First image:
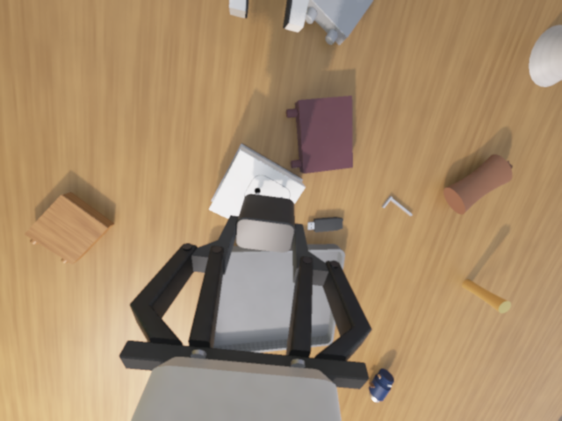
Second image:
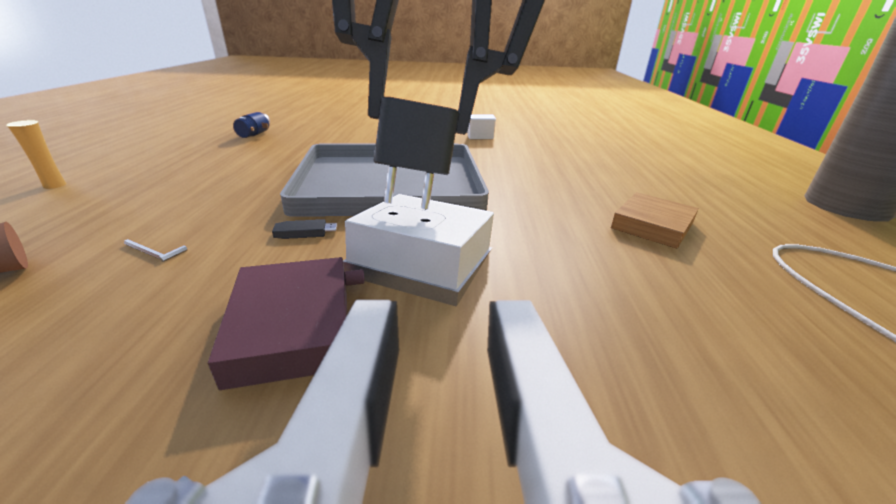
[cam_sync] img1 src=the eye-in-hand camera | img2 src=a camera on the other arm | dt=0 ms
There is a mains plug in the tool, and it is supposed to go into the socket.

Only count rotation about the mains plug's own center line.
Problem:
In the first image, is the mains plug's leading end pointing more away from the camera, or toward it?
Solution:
Away
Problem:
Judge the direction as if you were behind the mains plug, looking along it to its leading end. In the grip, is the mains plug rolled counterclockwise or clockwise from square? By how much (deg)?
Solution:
0°
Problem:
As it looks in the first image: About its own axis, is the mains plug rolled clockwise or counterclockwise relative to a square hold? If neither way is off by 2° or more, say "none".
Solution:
none
